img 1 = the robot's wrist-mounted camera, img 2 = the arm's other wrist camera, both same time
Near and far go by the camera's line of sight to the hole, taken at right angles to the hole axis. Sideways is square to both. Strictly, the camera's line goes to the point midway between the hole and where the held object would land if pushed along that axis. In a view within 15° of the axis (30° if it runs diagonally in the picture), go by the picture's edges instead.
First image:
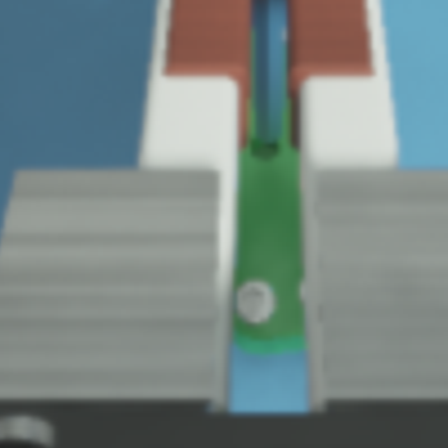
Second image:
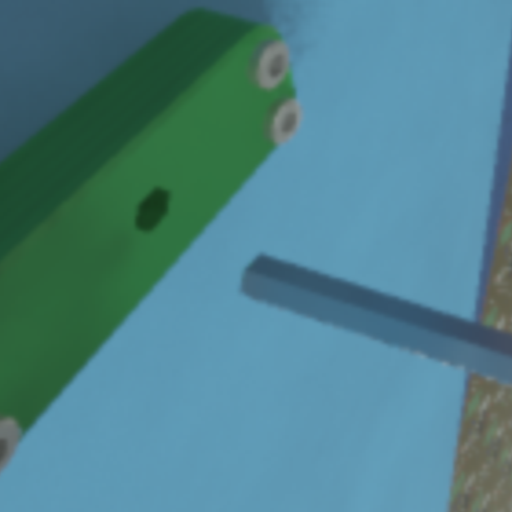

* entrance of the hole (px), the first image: x=265, y=146
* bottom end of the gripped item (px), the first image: x=268, y=129
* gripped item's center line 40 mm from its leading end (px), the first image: x=268, y=5
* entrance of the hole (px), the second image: x=152, y=209
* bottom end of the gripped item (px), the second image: x=252, y=274
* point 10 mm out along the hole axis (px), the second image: x=228, y=233
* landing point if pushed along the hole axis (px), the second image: x=130, y=234
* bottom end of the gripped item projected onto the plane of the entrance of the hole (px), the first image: x=268, y=166

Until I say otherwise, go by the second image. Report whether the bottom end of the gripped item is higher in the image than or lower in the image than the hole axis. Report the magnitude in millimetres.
lower, 3.2 mm

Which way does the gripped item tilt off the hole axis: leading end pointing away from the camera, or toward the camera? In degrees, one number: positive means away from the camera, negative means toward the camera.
0

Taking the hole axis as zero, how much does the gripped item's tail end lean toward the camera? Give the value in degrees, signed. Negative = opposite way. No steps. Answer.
0

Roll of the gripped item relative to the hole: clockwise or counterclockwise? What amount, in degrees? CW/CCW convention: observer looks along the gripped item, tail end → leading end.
Can't tell exactly from this view: somewhere between 28 deg clockwise and 4 deg counterclockwise. I'd look again from closer, or from another side.

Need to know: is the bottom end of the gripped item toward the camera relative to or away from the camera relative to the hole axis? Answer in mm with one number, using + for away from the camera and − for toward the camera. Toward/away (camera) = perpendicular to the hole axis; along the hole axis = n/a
-1.5

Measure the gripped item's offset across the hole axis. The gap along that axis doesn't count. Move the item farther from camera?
Yes
